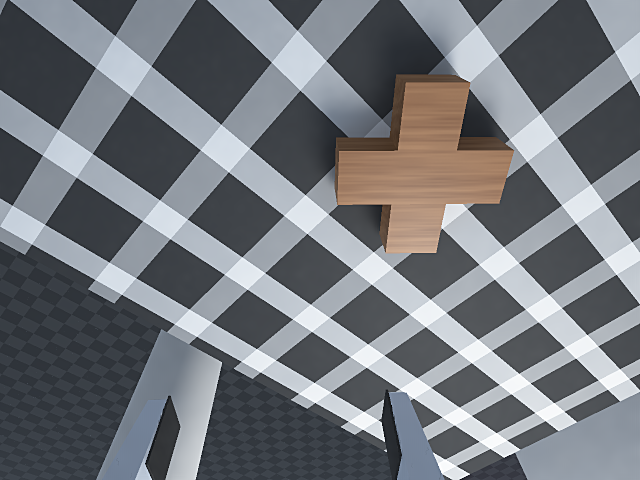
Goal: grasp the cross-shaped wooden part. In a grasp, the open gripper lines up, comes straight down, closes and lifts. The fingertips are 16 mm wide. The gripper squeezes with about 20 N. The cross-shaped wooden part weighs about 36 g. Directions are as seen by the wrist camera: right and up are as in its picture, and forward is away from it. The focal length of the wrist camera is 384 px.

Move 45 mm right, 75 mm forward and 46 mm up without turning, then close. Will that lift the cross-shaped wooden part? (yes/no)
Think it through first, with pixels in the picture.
Open fingertips: (317, 257) and (446, 255)
Their height above the table: 11 mm
Way in: clear.
The fingers overlap it by 7 mm from their tips.
They meet a corner or a slope.
That's too steep for friction to hold.
Answer: no

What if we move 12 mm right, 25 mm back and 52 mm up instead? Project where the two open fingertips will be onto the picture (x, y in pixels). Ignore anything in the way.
(186, 253) and (444, 248)

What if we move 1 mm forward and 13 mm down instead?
(178, 449) and (383, 442)

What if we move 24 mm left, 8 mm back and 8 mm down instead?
(86, 449) and (309, 442)

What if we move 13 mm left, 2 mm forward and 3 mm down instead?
(137, 417) and (342, 411)
